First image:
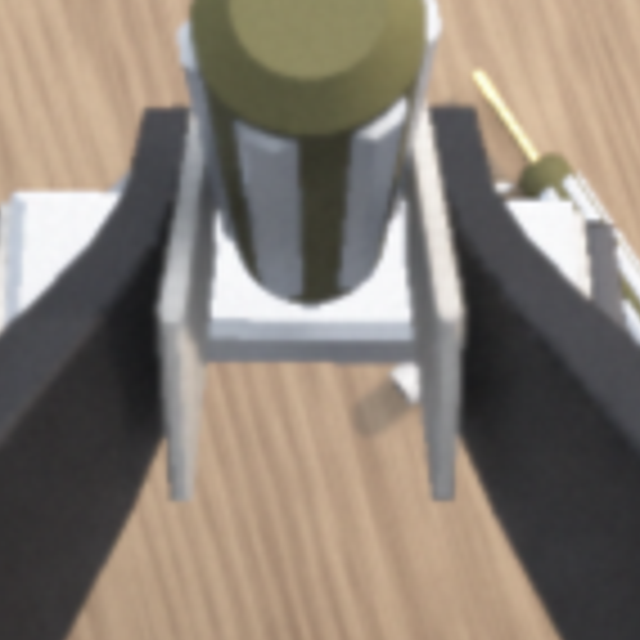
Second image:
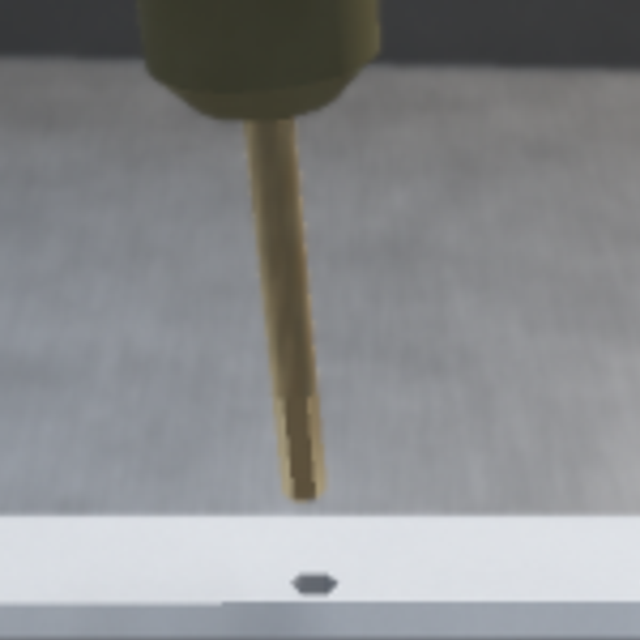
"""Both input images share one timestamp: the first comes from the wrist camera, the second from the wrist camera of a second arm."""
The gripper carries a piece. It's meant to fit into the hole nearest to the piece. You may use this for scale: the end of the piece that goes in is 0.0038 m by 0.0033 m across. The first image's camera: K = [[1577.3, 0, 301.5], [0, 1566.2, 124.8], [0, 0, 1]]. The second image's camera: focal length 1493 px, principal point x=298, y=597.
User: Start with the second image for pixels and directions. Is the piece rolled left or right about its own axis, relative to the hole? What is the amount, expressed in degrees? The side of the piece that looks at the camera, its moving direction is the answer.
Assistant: Hard to tell from this view: probably between 33.0° left and 7.0° right. I'd look again from closer, or from another side.
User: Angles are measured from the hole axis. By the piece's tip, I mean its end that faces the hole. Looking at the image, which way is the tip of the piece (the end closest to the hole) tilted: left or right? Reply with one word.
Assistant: right
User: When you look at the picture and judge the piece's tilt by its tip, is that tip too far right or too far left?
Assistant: The tip is too far right.
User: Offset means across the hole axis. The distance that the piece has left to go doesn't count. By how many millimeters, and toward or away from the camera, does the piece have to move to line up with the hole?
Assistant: 2.8 mm away from the camera.
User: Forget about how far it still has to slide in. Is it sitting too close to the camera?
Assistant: Yes
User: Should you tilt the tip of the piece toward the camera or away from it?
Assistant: toward
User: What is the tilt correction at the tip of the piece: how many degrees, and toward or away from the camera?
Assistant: 4.9° toward the camera
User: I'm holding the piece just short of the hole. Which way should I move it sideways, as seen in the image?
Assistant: Right.
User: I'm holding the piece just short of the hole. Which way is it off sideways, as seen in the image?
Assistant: Left.
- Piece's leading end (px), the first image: x=310, y=295
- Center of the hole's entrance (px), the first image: x=310, y=296
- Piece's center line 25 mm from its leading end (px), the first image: x=310, y=253
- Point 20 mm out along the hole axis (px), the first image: x=323, y=252
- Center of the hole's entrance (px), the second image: x=314, y=583
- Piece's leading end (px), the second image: x=304, y=493
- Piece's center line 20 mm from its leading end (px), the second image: x=283, y=273
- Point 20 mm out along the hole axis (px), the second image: x=315, y=376
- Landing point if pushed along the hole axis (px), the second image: x=304, y=599
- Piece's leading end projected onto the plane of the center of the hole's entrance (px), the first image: x=304, y=316
